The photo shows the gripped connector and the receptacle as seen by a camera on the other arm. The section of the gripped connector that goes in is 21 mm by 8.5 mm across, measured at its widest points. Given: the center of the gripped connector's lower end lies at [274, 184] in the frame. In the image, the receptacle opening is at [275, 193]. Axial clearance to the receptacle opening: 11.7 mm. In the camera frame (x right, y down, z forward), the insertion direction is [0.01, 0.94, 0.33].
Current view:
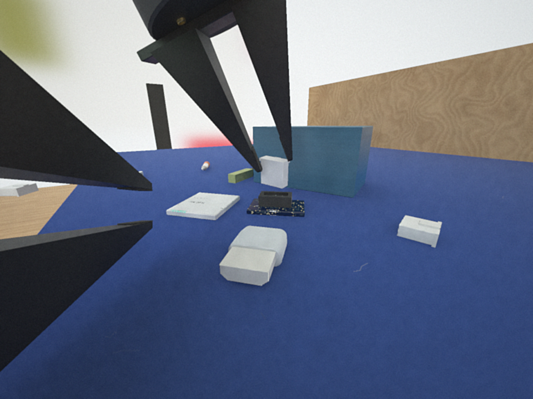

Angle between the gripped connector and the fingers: 21°
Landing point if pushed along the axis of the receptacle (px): [274, 197]
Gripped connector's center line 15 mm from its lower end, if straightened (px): [274, 166]
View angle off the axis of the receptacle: 72°
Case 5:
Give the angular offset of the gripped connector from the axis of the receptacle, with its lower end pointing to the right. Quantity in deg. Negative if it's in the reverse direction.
0
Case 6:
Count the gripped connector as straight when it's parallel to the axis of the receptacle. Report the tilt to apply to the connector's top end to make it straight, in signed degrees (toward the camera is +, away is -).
-6°
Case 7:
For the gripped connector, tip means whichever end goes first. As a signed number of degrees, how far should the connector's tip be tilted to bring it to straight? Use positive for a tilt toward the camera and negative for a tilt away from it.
+6°
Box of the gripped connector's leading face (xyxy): [260, 180, 287, 188]
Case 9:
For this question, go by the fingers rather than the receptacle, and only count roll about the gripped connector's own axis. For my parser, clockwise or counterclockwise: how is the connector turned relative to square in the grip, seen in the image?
clockwise
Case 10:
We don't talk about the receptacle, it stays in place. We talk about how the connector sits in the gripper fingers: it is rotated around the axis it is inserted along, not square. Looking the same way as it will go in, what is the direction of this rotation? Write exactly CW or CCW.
CW
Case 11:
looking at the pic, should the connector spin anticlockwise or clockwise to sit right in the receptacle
anticlockwise
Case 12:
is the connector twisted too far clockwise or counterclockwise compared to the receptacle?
clockwise
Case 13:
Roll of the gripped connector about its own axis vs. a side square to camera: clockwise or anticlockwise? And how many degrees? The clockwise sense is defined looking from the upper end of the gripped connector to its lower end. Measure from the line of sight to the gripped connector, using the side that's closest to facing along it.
34° clockwise
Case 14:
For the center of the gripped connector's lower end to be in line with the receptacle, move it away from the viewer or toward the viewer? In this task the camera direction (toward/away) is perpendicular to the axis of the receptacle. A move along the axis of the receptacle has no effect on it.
Away
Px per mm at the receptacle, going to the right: 1.1
